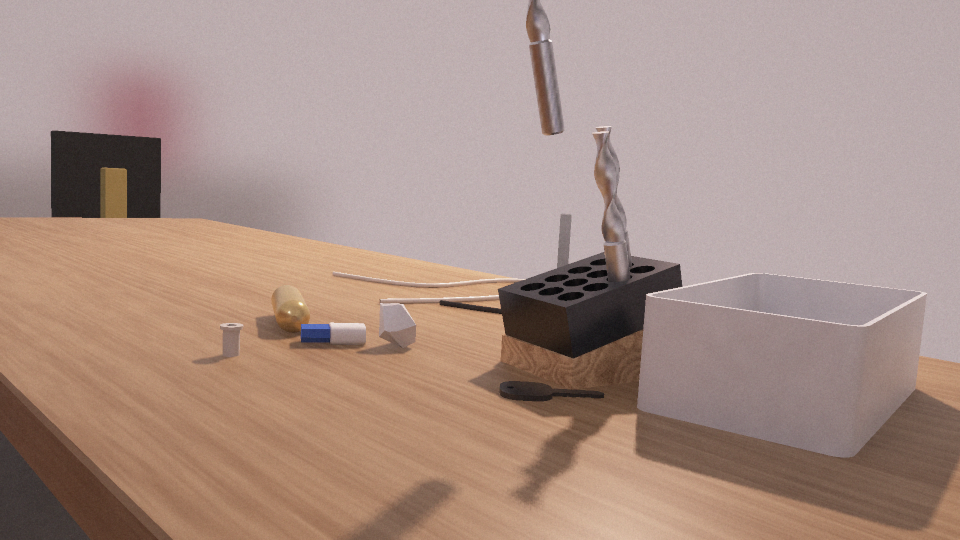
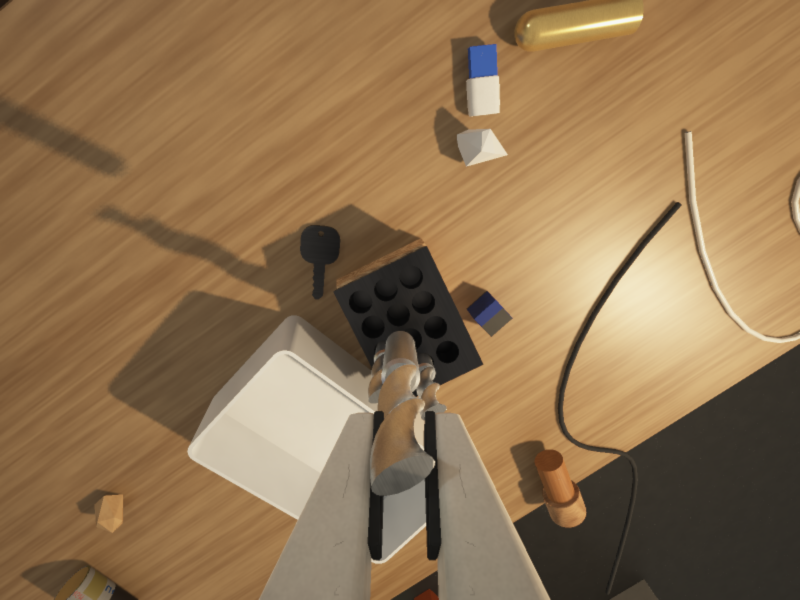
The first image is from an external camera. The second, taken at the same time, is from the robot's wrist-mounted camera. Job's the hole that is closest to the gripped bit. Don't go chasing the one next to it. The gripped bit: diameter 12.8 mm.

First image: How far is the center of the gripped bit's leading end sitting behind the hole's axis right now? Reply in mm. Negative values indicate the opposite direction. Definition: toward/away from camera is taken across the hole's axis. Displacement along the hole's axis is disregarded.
0.4

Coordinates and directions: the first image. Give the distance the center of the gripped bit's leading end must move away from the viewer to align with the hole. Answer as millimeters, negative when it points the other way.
-0.4
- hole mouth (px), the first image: (575,282)
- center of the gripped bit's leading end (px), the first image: (553,133)
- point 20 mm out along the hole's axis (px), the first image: (570,249)
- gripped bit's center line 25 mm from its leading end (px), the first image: (547,88)
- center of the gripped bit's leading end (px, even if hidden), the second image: (400,344)
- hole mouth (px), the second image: (398,314)
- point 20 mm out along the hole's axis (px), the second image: (398,319)
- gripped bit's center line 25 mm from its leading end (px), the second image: (400,358)
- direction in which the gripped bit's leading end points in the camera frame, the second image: [-0.01, -0.10, 0.99]
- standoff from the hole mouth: 87.2 mm
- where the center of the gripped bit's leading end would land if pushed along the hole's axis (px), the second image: (398,314)
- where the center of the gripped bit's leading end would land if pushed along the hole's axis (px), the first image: (575,282)

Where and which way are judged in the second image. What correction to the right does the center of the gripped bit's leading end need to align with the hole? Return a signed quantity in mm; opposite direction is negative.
-0.5
